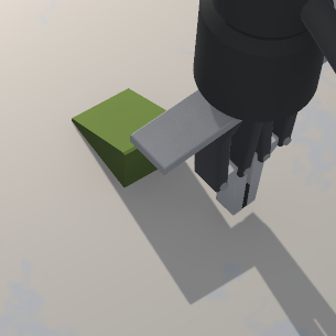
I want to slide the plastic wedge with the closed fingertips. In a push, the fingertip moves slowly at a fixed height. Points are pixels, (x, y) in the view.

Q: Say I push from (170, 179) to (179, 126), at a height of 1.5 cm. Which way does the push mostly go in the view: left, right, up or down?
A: up

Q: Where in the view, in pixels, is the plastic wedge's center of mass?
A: (134, 136)

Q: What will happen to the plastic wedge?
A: It slides, and turns counterclockwise by about 30° (seen from above).
